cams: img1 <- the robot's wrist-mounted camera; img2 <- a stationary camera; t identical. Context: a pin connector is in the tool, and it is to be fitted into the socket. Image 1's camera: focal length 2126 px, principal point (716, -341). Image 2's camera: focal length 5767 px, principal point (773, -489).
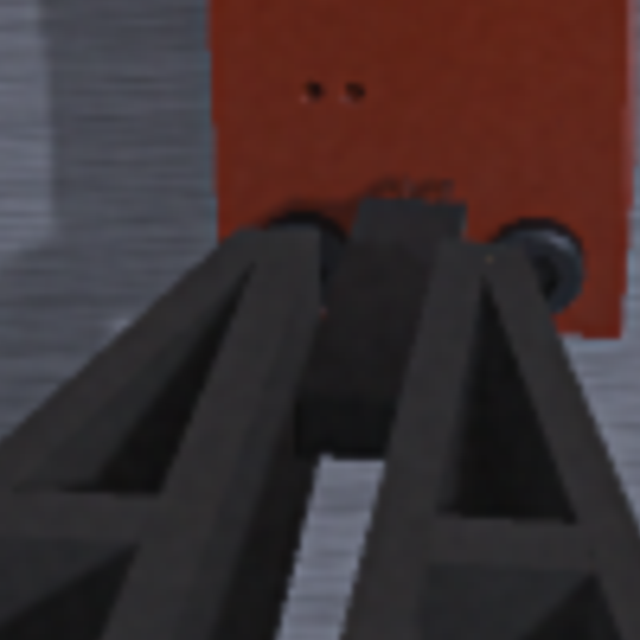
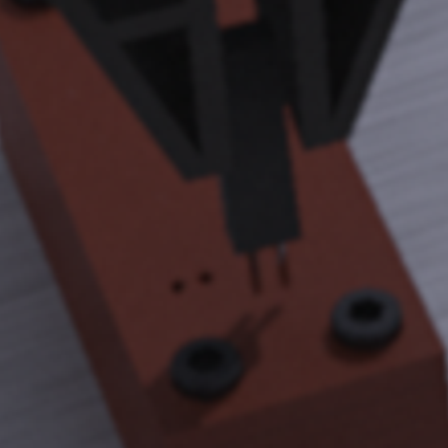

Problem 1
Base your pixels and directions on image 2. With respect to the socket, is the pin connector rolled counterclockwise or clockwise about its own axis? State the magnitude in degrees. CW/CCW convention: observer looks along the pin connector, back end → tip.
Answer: Can't tell exactly from this view: probably between 24° clockwise and 6° counterclockwise. A closer look or another angle would help.
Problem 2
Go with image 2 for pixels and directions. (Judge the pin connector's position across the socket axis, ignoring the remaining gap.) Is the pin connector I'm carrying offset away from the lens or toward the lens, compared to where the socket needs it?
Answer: It's offset toward the lens.
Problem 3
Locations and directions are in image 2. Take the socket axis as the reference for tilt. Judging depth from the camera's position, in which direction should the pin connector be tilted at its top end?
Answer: Toward the camera's position
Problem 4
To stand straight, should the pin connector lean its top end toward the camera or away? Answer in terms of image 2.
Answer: toward
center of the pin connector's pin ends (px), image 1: (426, 184)
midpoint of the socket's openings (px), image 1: (332, 93)
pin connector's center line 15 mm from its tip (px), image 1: (393, 301)
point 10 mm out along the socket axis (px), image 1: (302, 175)
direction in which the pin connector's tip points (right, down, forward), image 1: [-0.01, -0.18, 0.98]
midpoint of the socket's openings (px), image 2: (191, 281)
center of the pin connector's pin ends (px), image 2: (271, 288)
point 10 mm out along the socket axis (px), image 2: (179, 200)
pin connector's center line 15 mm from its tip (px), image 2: (252, 154)
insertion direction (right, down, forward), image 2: [0.04, 0.79, 0.61]
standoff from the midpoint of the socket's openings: 1.7 mm
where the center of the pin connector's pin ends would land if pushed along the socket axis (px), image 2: (273, 301)
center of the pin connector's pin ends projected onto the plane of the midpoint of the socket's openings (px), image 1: (429, 170)
